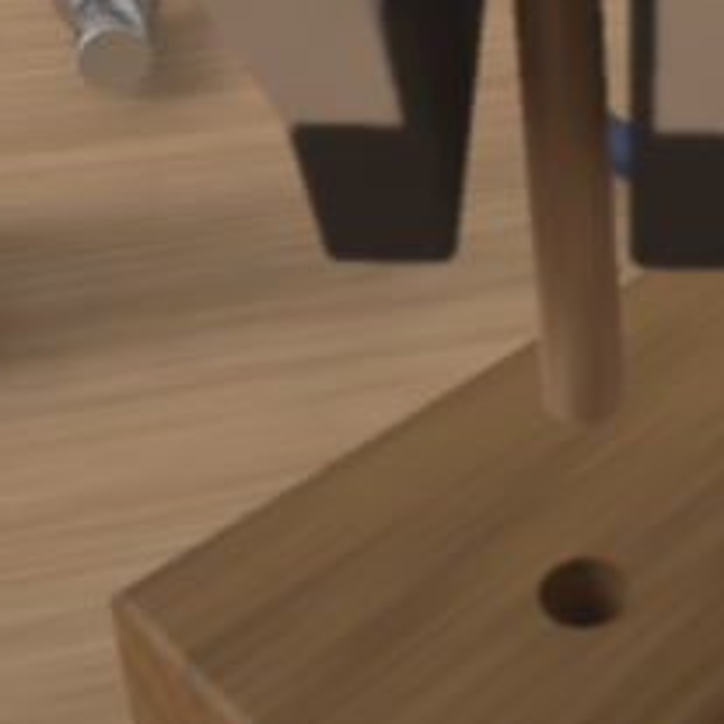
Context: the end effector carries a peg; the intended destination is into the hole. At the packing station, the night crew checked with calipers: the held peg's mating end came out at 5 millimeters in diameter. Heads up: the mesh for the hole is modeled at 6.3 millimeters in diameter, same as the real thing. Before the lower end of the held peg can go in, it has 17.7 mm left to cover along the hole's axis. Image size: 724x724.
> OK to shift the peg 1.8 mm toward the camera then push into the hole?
Not yet. That move goes the wrong way. Shift the peg 1.8 mm away from the camera. Then push it straight in.
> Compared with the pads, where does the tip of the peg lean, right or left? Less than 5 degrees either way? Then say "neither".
neither
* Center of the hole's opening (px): x=584, y=592
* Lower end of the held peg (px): x=584, y=397
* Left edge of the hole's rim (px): x=537, y=594
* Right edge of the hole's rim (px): x=631, y=589
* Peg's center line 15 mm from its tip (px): x=570, y=188
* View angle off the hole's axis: 45 degrees
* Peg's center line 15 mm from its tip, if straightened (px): x=579, y=188
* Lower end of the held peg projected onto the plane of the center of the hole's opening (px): x=590, y=612
